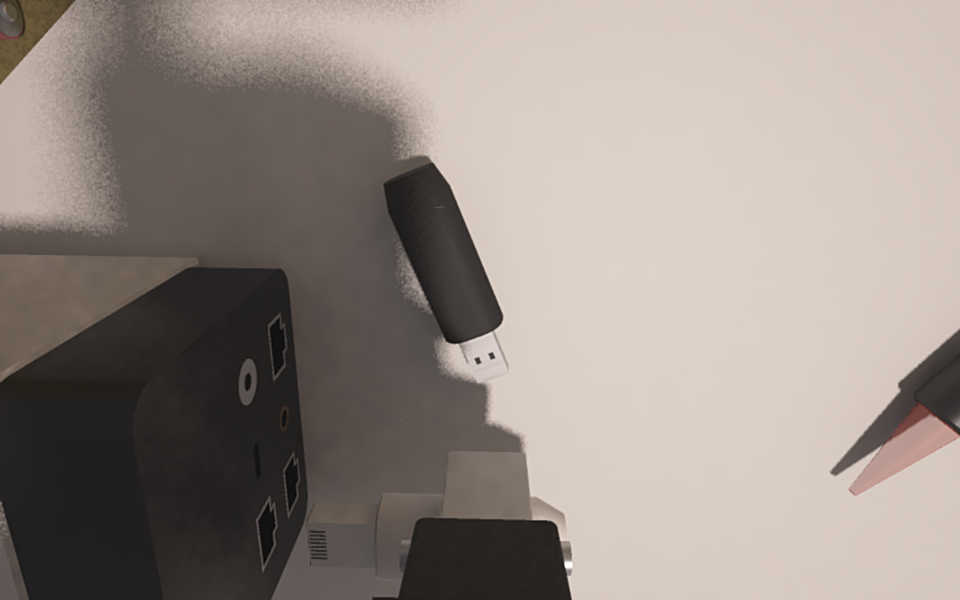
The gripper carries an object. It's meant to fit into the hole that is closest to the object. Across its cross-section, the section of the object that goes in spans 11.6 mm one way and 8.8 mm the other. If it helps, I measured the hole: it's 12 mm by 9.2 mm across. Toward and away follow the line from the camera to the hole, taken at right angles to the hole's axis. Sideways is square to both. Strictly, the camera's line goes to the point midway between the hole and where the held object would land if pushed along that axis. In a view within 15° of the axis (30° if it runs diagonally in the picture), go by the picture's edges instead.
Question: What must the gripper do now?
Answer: It's lined up and straight, so slide it straight in.
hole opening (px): (266, 533)
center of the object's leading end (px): (312, 534)
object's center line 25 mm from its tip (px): (425, 537)
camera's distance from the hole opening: 15.5 cm
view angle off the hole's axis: 71.8°
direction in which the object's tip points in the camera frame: [-1.00, -0.02, 0.01]
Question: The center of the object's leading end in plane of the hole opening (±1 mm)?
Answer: no
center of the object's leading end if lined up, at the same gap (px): (312, 534)
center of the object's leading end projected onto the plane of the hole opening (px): (266, 533)
